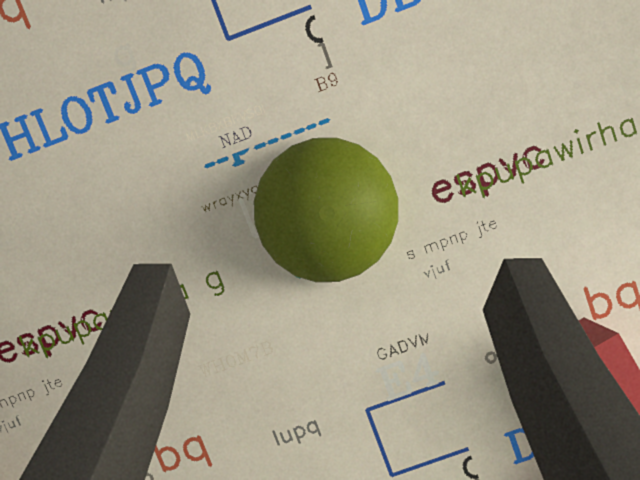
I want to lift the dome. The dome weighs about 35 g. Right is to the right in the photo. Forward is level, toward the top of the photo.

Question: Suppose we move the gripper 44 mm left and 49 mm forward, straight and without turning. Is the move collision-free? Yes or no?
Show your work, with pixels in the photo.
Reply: Path of the gripper's tip: (336, 288) to (155, 87)
Height above the table: 79 mm to 79 mm
Nothing is in the way.
Answer: Yes
